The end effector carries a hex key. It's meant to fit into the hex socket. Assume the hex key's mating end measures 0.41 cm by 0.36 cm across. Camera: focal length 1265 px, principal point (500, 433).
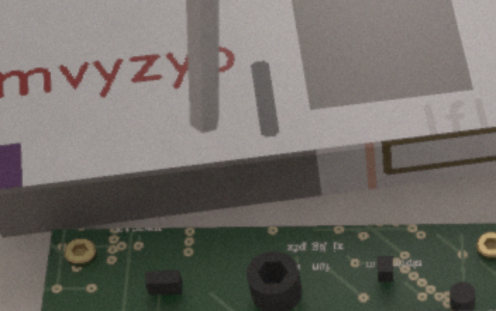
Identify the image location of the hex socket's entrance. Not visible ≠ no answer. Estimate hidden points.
(272, 272)
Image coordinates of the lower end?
(204, 122)
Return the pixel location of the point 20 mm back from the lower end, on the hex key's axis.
(203, 19)
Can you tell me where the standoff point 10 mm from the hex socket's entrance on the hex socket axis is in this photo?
(265, 235)
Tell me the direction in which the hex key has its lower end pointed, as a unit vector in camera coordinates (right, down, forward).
[-0.20, 0.40, 0.90]
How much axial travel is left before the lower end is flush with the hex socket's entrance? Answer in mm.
36.4 mm
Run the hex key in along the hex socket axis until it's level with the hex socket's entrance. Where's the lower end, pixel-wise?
(242, 276)
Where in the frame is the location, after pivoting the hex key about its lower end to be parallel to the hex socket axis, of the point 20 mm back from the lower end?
(177, 9)
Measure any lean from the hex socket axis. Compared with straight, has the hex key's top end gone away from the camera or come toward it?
Toward
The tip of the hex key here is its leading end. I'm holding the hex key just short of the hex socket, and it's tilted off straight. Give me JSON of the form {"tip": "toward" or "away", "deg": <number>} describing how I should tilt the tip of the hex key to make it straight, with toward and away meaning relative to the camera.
{"tip": "toward", "deg": 6}
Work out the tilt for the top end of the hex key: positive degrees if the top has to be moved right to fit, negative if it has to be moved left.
-8°
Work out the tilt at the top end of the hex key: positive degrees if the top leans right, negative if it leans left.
+8°
